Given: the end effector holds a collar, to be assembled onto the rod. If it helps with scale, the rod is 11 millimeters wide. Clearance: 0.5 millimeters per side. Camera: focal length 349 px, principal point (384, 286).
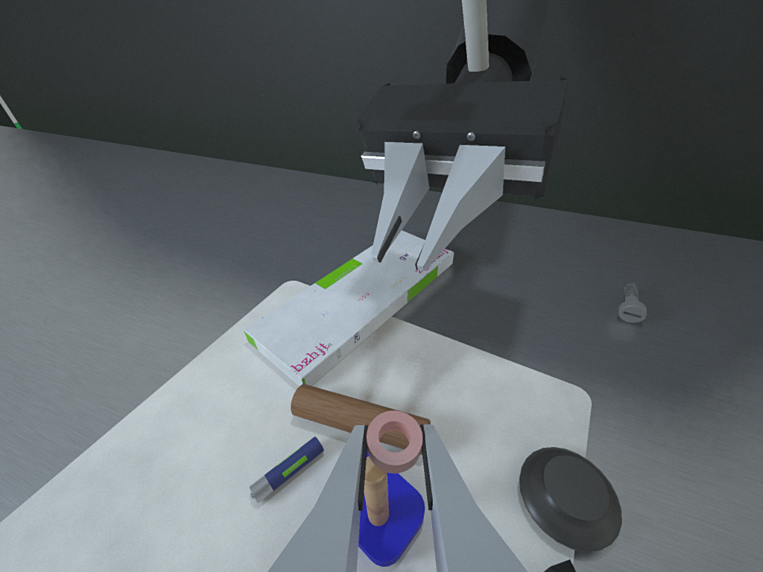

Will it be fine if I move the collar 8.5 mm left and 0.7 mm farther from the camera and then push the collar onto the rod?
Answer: No. Tilt the collar's upper end 2.4° left, pivoting on its lower end. Then make that move, and guide it straight on.

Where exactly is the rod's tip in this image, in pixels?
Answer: (373, 468)

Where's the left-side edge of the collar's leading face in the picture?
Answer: (366, 446)

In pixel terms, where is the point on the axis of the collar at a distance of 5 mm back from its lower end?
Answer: (394, 439)

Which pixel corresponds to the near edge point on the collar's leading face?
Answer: (396, 473)

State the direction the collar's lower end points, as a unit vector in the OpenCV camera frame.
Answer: [-0.02, 0.76, 0.64]

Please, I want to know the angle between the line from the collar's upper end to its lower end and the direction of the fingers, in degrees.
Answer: 70.7

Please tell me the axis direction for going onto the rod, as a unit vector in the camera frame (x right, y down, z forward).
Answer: [0.02, 0.76, 0.65]

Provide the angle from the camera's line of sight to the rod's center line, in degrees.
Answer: 22.2

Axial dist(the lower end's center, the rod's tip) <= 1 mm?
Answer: no

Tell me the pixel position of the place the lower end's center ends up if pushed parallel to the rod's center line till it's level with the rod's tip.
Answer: (394, 468)
